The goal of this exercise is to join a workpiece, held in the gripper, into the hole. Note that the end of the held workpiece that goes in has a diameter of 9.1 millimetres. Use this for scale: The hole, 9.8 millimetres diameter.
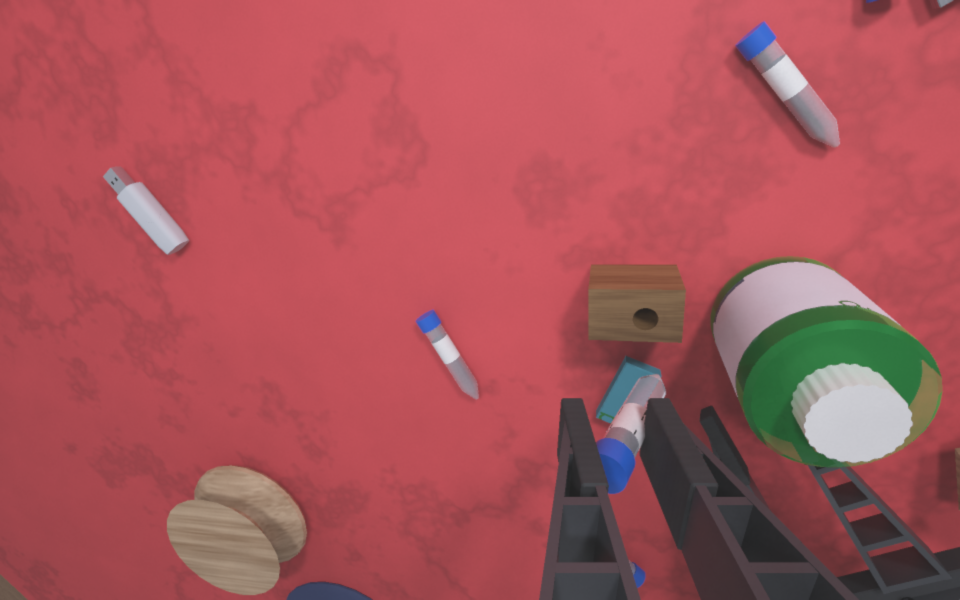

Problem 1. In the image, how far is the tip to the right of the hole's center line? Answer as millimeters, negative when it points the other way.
0.8
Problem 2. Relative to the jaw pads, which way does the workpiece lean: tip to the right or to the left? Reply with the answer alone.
Right
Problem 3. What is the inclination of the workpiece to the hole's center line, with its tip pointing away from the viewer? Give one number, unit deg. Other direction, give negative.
6
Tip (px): (656,377)
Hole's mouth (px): (645,319)
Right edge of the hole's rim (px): (658,317)
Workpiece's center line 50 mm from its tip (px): (607,468)
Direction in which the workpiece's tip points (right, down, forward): [0.51, -0.31, 0.80]
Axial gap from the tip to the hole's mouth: 44.0 mm
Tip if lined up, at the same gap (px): (654,377)
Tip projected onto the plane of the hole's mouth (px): (647,319)
